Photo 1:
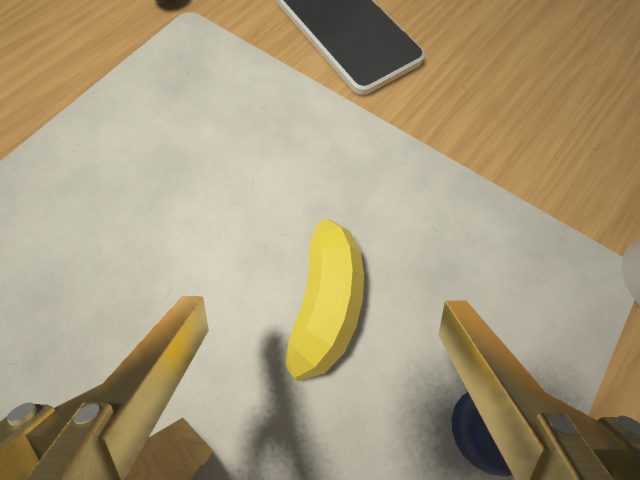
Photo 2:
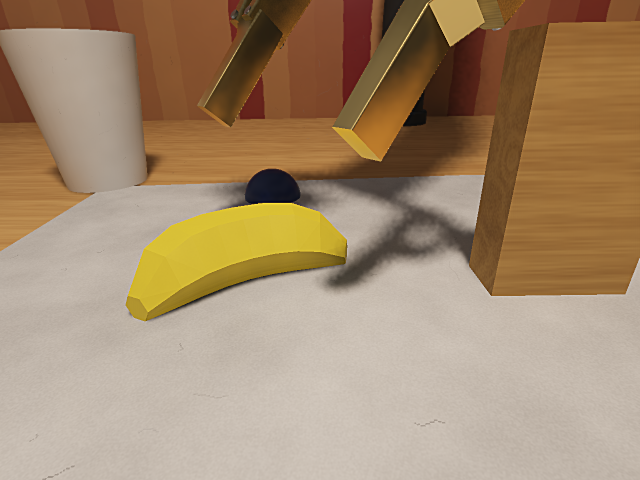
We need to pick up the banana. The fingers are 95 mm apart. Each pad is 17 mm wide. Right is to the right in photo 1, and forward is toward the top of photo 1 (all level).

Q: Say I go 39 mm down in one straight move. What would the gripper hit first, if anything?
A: The tall block
